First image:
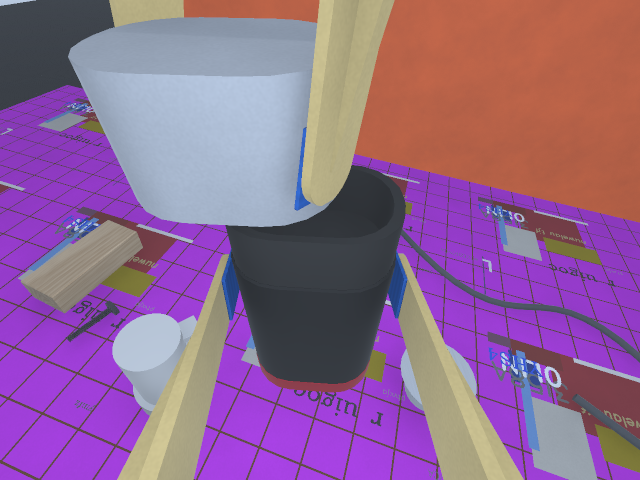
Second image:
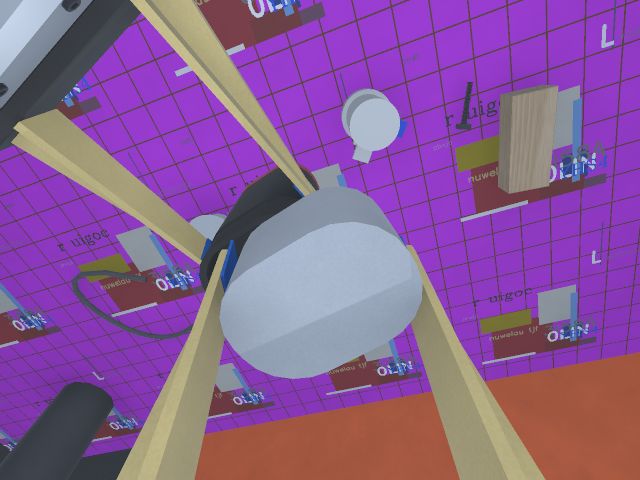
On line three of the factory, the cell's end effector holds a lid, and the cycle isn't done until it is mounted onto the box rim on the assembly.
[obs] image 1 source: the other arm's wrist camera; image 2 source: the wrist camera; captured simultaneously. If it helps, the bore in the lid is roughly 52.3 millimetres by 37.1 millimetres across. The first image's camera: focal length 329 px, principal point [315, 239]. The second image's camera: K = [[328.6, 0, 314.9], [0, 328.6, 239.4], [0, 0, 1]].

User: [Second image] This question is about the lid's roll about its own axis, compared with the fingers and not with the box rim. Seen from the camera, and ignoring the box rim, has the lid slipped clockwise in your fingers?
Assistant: No

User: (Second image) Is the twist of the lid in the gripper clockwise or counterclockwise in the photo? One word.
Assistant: counterclockwise

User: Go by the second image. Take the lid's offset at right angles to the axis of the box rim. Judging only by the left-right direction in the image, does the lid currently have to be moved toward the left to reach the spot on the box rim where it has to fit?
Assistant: Yes

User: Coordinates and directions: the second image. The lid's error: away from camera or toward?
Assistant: Toward the camera.

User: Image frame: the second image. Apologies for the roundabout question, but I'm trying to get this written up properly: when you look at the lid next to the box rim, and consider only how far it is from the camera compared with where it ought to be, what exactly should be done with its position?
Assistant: Move it farther from the camera
